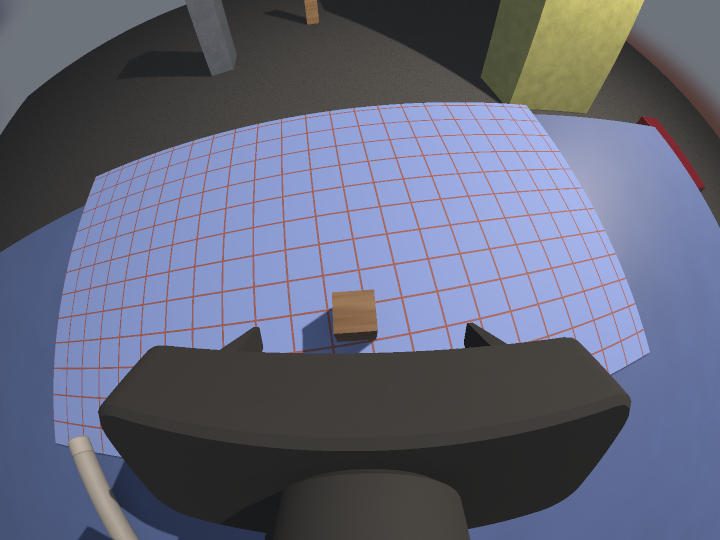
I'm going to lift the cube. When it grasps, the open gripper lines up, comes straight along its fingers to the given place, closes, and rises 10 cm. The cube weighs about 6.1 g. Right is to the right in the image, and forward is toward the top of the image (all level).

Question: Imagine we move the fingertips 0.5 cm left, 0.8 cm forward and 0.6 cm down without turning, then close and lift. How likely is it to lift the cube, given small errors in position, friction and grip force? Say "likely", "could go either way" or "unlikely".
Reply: could go either way

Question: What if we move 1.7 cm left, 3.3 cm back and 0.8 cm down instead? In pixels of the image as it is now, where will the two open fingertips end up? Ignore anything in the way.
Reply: (230, 402) and (430, 405)

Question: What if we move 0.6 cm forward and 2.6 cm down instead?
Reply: (276, 336) and (450, 332)

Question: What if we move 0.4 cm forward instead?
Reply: (262, 329) and (464, 325)
